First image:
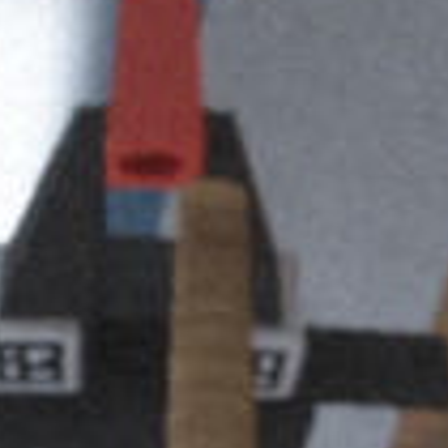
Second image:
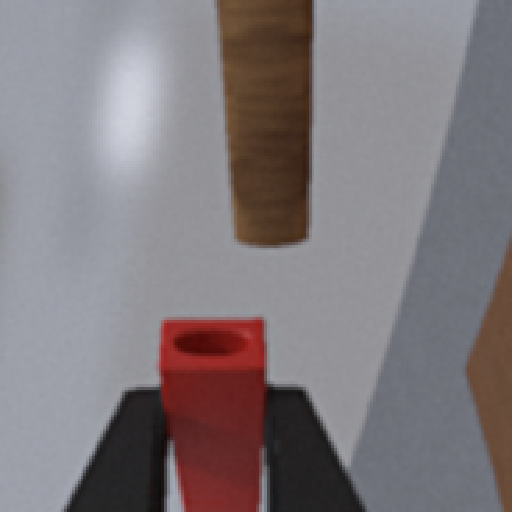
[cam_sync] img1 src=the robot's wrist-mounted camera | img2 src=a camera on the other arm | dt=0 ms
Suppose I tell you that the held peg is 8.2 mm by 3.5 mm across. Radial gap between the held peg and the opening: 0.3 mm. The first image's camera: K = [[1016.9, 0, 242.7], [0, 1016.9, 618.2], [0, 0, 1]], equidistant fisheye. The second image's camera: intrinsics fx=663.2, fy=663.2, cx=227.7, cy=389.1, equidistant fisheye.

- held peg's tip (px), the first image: (213, 189)
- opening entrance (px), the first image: (154, 166)
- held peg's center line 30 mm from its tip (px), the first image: (212, 366)
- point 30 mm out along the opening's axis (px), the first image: (153, 321)
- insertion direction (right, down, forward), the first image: [-0.06, -0.87, 0.49]
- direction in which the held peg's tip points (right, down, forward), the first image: [-0.02, -0.87, 0.49]
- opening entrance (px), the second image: (212, 341)
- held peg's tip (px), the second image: (271, 238)
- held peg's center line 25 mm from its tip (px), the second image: (265, 25)
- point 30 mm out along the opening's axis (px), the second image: (199, 115)
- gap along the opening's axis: 11 mm
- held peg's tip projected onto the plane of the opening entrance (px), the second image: (268, 309)
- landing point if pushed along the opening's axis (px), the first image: (210, 138)
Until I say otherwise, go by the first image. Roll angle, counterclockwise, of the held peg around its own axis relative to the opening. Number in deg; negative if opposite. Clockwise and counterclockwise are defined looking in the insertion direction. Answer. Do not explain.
-2
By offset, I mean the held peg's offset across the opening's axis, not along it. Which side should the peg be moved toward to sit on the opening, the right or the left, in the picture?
left
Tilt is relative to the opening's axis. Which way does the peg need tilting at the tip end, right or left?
Left
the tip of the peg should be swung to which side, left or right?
left
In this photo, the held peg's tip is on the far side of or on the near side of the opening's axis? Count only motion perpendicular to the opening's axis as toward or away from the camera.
near side
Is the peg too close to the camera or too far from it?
Too close
